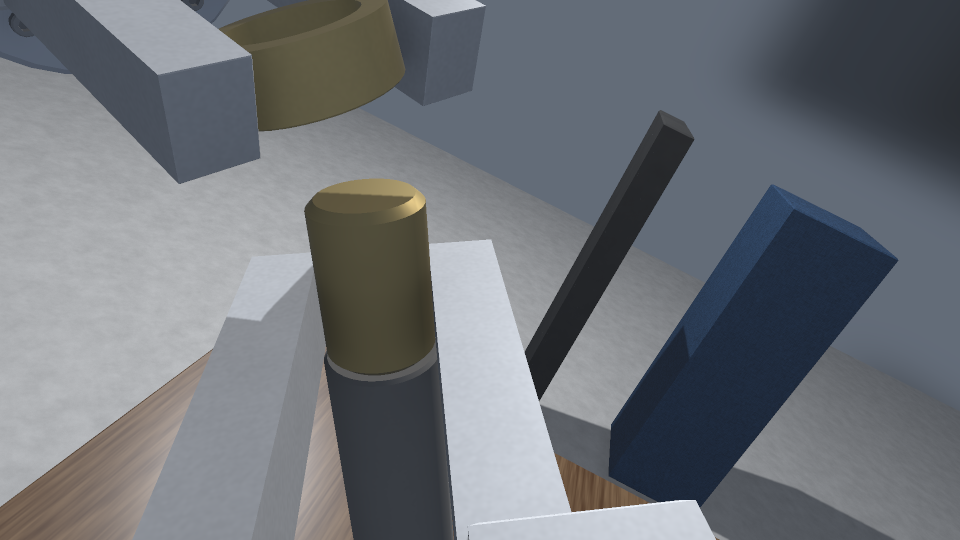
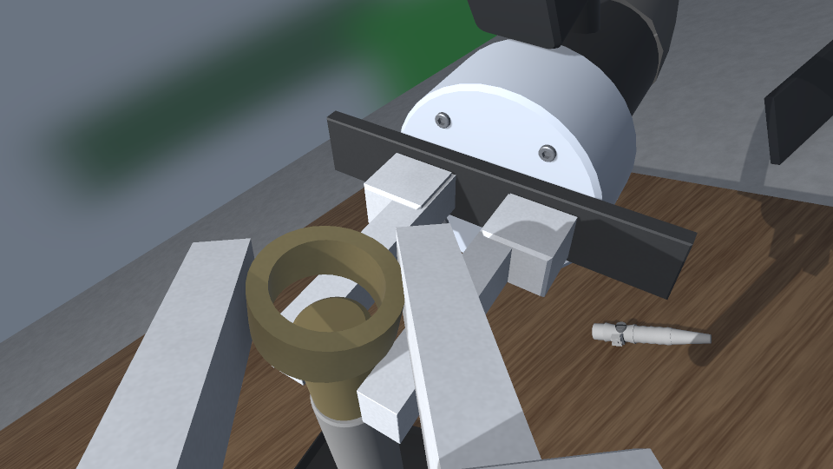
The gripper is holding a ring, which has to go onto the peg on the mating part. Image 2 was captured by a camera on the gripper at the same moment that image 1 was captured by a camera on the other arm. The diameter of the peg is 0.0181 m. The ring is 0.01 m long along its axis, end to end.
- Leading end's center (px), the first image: [314, 92]
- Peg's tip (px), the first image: [364, 194]
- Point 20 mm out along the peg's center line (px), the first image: [348, 54]
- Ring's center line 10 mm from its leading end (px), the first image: [290, 22]
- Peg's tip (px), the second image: [330, 326]
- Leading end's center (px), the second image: [325, 316]
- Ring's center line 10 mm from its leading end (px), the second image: [328, 283]
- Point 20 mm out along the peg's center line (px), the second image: [312, 266]
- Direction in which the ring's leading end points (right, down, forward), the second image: [-0.16, 0.68, 0.71]
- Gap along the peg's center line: 14.4 mm
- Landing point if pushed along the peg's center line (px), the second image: [337, 357]
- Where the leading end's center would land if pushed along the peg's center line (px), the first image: [328, 186]
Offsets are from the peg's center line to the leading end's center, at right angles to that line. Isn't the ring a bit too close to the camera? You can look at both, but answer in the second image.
Yes
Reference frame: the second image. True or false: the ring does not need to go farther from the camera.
False
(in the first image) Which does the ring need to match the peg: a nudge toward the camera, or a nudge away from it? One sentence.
It needs a nudge toward the camera.
